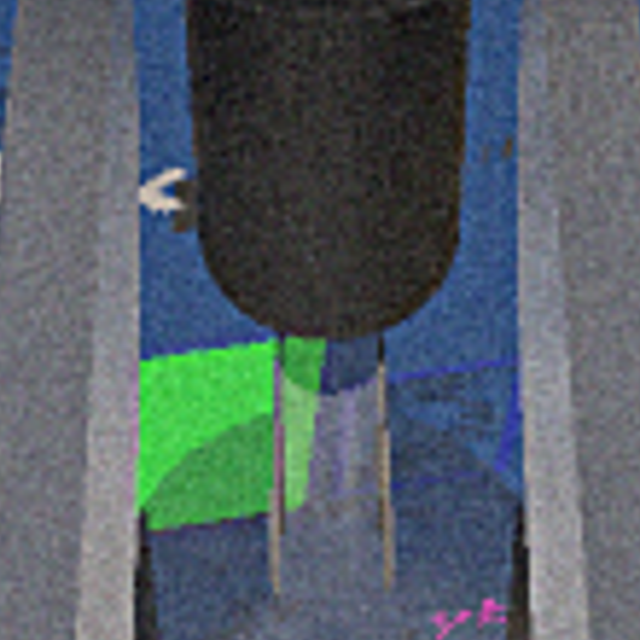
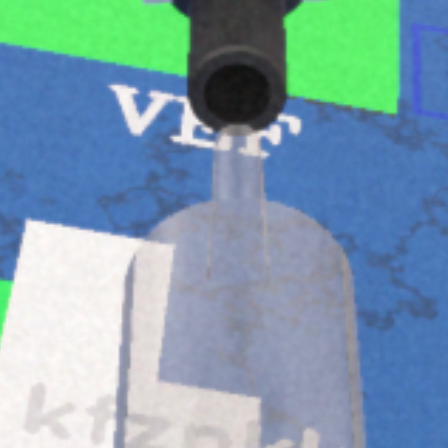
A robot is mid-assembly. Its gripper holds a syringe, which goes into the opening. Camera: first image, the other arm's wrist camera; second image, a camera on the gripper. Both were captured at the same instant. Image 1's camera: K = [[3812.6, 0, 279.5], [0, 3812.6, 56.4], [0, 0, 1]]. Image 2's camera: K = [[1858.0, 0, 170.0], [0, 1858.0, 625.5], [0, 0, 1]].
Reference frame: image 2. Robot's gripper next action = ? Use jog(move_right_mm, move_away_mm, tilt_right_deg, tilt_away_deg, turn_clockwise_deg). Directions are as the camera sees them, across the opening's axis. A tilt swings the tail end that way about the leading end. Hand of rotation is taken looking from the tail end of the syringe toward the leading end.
jog(0.0, 0.0, 0, 0, 0)
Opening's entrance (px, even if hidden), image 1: (329, 231)
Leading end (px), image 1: (330, 346)
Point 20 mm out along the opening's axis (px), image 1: (331, 470)
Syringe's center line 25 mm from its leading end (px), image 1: (332, 611)
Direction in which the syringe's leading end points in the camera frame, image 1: [-0.01, -0.54, -0.84]
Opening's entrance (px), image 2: (237, 93)
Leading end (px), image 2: (237, 144)
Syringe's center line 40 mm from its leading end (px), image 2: (239, 422)
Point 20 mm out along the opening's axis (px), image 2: (237, 211)
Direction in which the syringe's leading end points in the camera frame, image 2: [0.02, -0.72, 0.69]
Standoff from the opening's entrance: 9.1 mm
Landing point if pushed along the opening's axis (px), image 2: (237, 93)
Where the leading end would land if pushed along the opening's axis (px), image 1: (329, 231)

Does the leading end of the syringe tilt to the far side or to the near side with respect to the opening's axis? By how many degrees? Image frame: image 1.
0°
